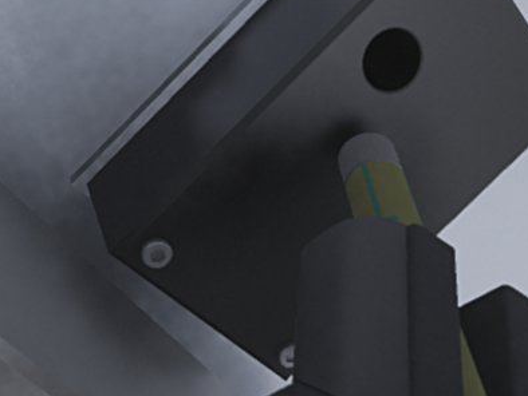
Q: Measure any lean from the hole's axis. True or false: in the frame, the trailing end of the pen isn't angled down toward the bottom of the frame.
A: False
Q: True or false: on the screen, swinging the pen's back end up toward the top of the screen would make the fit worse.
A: False
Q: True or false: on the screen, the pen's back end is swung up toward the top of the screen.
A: False
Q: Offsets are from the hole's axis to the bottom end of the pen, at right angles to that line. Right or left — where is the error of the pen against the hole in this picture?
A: Left
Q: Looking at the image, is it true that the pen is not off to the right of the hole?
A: Yes
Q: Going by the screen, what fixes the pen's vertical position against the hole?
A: Bring it higher
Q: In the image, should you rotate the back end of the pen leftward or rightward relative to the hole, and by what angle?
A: Rightward, 10.4°
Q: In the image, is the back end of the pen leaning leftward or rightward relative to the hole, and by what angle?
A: Leftward, 10.4°
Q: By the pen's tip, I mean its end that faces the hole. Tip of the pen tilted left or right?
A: Right
